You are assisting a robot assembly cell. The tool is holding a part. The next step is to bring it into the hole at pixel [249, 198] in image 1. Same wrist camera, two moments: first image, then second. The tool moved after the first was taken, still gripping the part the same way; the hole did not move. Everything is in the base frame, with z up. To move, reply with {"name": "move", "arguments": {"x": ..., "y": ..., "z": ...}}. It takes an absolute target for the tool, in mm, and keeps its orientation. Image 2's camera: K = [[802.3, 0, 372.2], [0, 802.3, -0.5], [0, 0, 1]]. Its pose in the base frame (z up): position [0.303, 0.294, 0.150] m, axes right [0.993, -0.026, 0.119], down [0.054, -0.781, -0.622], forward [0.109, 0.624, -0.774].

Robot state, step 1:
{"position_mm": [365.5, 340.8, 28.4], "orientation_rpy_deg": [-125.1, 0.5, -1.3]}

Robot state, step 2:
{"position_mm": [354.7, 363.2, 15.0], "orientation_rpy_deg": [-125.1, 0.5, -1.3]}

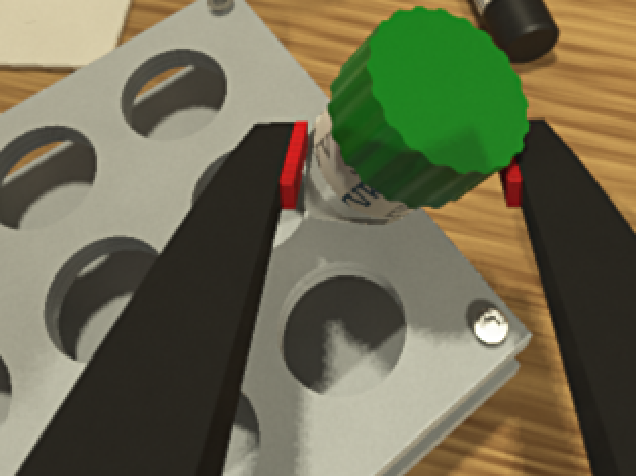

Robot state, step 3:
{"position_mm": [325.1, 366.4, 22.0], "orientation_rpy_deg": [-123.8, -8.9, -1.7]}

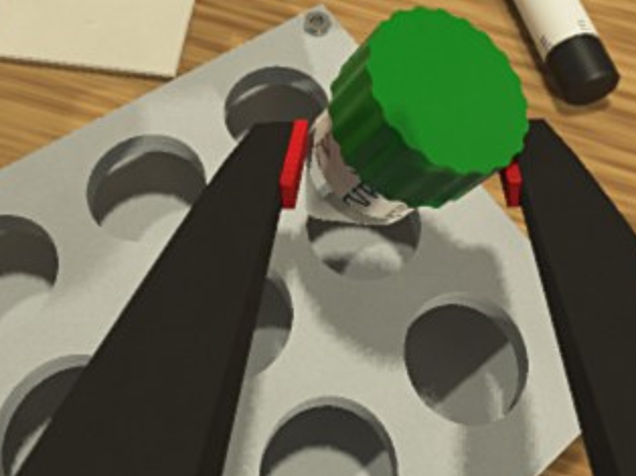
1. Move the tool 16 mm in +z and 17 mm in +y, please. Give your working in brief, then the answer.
Now at [325.1, 366.4, 22.0]
Move by [0.0, 17.0, 16.0]
x: 325.1 + 0.0 = 325.1
y: 366.4 + 17.0 = 383.4
z: 22.0 + 16.0 = 38.0
Answer: {"name": "move", "arguments": {"x": 325.1, "y": 383.4, "z": 38.0}}
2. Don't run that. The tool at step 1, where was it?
[365.5, 340.8, 28.4]
